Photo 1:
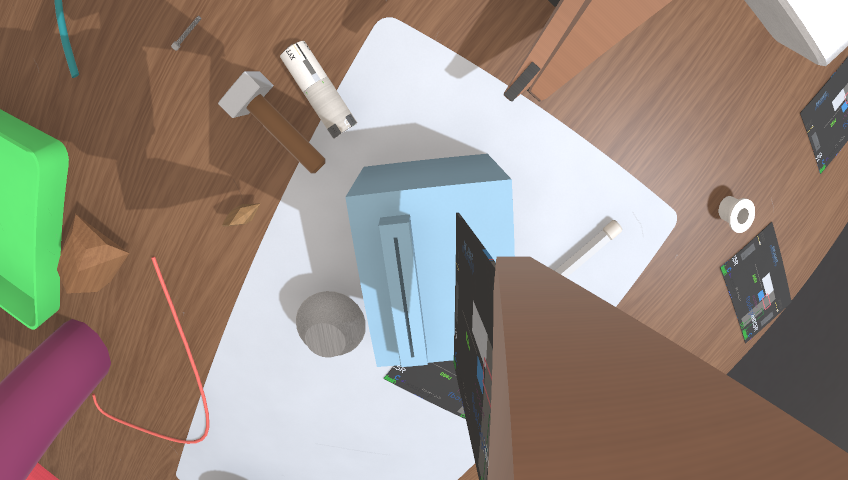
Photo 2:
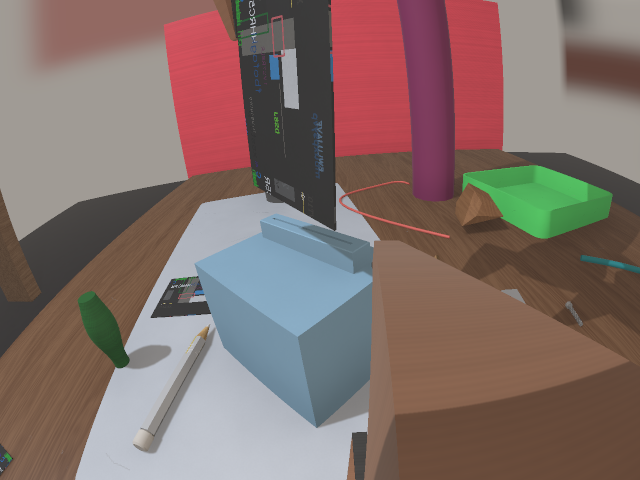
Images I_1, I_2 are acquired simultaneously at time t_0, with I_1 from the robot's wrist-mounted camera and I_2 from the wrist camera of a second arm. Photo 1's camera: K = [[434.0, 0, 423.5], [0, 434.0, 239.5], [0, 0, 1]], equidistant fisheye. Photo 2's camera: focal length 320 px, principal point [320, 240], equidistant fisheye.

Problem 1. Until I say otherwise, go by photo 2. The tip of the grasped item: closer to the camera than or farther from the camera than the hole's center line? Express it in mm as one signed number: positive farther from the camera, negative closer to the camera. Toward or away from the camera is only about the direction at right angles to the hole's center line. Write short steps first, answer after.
Photo 2: leading end at [288, 204], hole at [307, 229]
Photo 1: leading end at [456, 292], hole at [404, 301]
Let g be the gap along the axis, d the offset away from photo 2's camera, and s the offset to the right in photo 2
s ≈ -6.8 mm
In photo 2 it looks 10.6 mm out along the axis: 0.92 g + 0.4 d + 0.01 s = 10.6
In photo 1 it looks -4.0 mm out along the axis: 0.49 g + 0.76 d - 0.43 s = -4.0
Solving: g = 21.6 mm, d = -23.0 mm
Answer: -23.0

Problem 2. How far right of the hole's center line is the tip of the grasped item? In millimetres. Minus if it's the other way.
-6.8

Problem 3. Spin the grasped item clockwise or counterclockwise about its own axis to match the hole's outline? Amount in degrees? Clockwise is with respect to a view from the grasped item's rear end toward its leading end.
6 degrees counterclockwise

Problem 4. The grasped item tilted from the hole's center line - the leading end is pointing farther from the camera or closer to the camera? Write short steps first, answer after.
If it were straight, the grasped item would be seen about 71° from end-on
It's seen about 64° from end-on
Its rear end leans 71 - 64 = 7° closer to the camera, so its leading end points farther from the camera
Answer: Farther

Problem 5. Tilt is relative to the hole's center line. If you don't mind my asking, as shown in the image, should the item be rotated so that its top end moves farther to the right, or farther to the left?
Its top end should move 3° farther to the left.

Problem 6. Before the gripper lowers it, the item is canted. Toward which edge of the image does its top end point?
Right
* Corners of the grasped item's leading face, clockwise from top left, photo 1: [456, 216], [458, 216], [456, 359], [453, 359]
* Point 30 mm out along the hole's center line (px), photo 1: [402, 345]
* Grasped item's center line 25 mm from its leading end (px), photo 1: [466, 322]
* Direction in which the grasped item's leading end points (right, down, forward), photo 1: [-0.04, -0.23, 0.97]
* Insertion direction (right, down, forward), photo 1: [-0.02, -0.36, 0.93]
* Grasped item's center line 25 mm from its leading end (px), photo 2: [282, 141]
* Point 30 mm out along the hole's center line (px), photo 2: [300, 168]
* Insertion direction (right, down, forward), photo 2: [0.10, 0.89, 0.44]
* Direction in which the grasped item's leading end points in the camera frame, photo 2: [0.04, 0.84, 0.54]
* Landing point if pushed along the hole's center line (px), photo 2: [295, 253]
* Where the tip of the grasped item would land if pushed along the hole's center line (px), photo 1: [451, 265]
